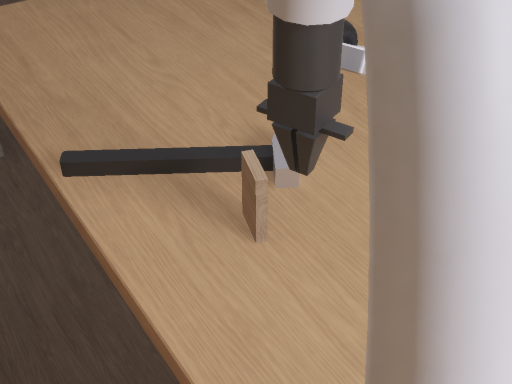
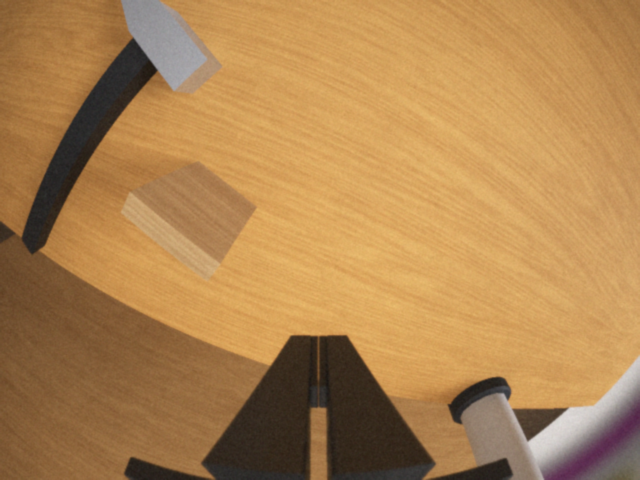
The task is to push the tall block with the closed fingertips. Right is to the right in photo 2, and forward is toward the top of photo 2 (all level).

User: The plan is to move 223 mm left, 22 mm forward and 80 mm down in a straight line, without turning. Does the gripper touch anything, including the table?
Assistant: No.
